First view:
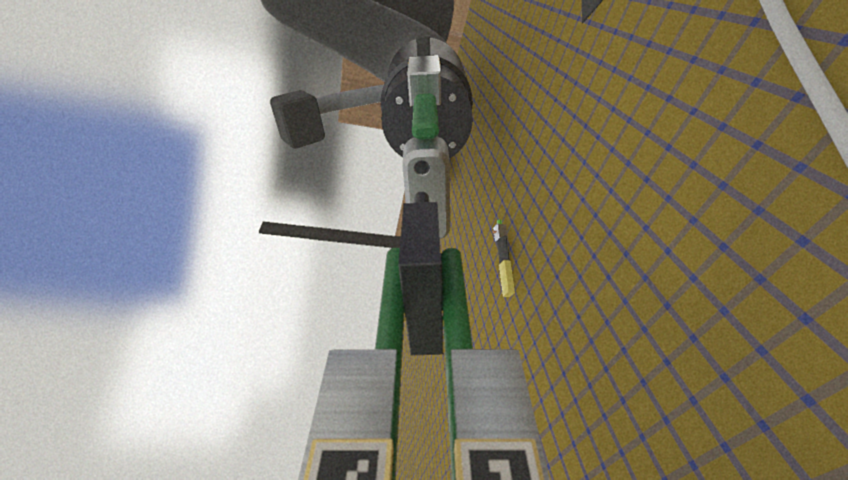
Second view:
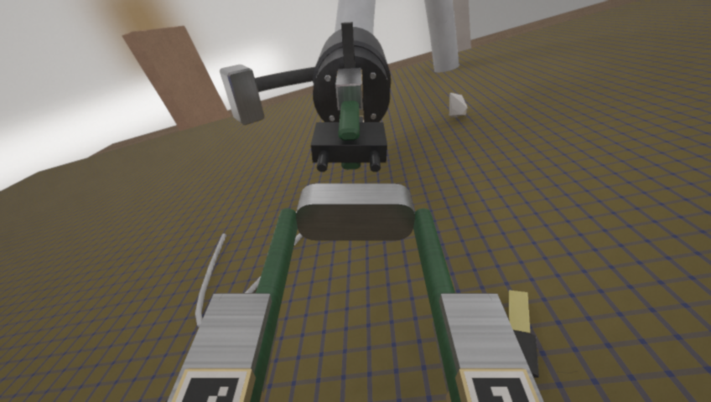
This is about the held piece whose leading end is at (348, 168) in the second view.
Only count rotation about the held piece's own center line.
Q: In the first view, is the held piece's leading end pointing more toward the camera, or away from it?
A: Away

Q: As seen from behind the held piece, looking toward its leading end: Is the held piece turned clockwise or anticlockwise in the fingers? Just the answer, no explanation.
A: Anticlockwise
